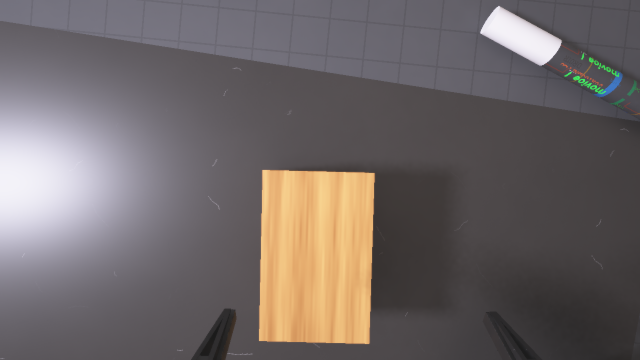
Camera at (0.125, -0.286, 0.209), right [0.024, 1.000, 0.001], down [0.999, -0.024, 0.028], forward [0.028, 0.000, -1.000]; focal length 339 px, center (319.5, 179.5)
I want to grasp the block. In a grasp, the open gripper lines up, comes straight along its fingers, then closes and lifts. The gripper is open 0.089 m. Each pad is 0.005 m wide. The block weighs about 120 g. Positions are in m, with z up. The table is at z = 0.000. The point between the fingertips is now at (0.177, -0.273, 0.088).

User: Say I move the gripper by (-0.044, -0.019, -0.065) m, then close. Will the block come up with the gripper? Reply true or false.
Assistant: true
